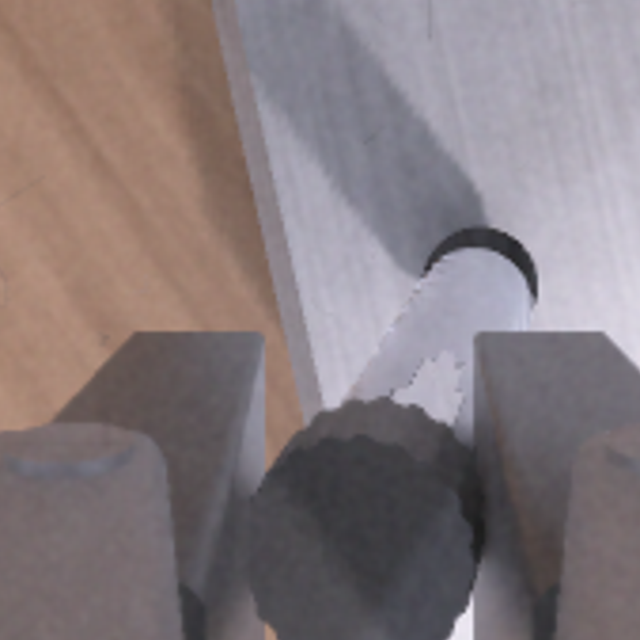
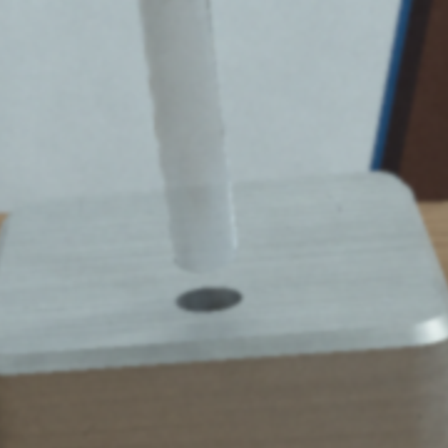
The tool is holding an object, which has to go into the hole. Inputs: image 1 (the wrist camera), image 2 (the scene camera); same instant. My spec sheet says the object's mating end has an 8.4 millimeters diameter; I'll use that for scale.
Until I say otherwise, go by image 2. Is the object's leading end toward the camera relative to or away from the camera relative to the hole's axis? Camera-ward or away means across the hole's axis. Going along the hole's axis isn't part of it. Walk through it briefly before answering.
Image 2: leading end at (205, 258), hole at (208, 299)
Image 1: leading end at (476, 303), hole at (480, 285)
Let g be the gap along the axis, d the offset away from image 2's camera, and s the offset to the right in image 2
s ≈ -0.2 mm
In image 2 it looks 5.3 mm out along the axis: 0.93 g + 0.36 d = 5.3
In image 1 it looks -0.6 mm across the axis (right is positive): 1.0 d - 0.05 s = -0.6
Solving: g = 5.9 mm, d = -0.6 mm
Answer: toward

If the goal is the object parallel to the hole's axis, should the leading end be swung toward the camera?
yes
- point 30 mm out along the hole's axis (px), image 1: (511, 396)
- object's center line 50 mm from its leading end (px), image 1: (370, 526)
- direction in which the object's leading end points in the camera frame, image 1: [0.16, 0.02, 0.99]
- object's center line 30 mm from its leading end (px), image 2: (177, 36)
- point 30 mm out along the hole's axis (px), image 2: (195, 71)
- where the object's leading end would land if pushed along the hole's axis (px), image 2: (207, 301)
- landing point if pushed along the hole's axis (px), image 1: (471, 285)
